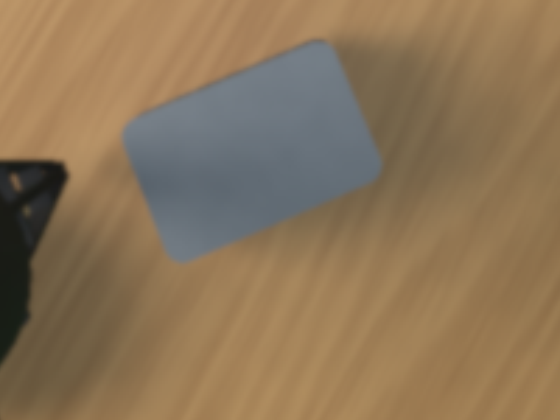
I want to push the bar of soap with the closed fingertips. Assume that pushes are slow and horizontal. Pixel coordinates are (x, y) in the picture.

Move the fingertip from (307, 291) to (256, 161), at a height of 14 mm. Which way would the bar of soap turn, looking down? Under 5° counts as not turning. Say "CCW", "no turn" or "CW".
no turn
